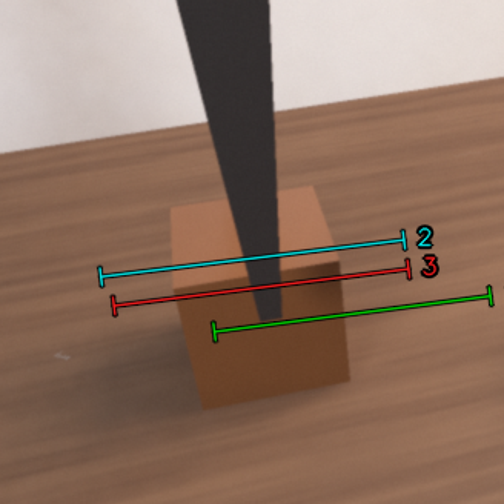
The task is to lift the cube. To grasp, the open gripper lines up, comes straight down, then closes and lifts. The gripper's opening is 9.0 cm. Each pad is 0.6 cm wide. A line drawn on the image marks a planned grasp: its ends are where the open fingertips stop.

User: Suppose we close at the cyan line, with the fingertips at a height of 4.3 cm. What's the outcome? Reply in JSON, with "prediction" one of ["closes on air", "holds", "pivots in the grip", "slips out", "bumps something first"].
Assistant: {"prediction": "holds"}
